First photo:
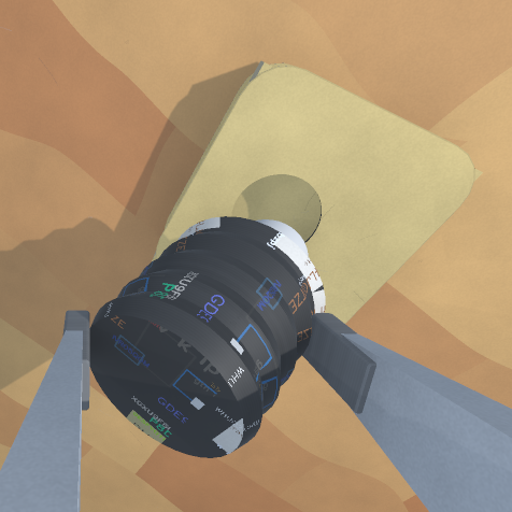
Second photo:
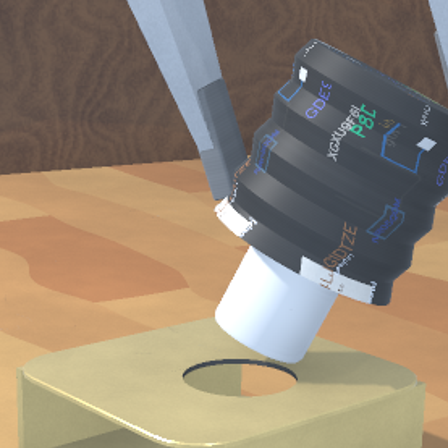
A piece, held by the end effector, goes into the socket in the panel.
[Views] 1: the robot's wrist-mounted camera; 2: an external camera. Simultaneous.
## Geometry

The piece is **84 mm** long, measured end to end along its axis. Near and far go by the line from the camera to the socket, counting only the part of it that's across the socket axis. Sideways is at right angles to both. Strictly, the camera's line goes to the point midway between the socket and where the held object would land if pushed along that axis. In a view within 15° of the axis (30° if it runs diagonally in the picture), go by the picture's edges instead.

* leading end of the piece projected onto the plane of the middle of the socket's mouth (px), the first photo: (269, 243)
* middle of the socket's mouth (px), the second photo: (239, 377)

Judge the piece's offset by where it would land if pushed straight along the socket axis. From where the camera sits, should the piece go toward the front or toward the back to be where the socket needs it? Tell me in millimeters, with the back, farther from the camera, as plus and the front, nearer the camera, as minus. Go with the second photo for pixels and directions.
-10.5 mm
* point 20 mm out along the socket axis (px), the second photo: (241, 311)
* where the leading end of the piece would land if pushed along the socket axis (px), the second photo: (256, 365)
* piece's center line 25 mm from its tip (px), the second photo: (296, 265)

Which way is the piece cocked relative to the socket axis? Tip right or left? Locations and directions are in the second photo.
left
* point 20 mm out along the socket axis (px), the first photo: (279, 234)
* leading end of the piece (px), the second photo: (257, 338)
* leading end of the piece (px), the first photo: (270, 251)
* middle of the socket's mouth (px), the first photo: (275, 216)
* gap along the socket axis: 8.7 mm
